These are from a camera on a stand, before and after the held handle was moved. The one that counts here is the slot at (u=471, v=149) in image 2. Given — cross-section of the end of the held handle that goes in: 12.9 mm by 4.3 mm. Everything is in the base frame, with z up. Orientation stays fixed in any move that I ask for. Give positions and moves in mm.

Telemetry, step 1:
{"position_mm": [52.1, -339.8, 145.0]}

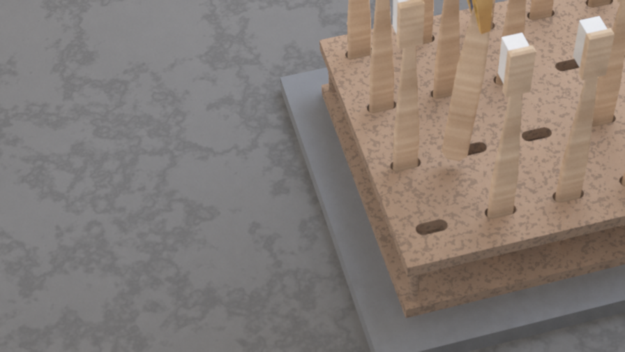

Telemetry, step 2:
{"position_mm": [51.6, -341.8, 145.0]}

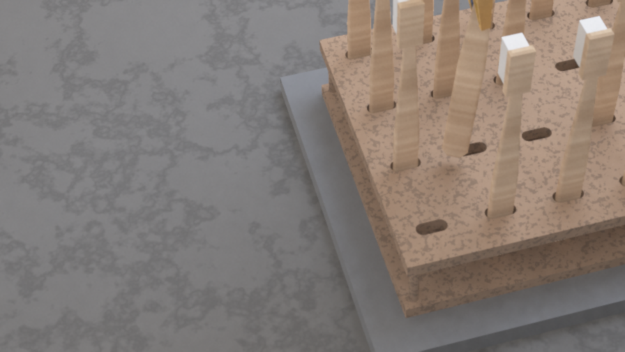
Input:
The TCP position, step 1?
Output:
[52.1, -339.8, 145.0]
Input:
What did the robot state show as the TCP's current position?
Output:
[51.6, -341.8, 145.0]
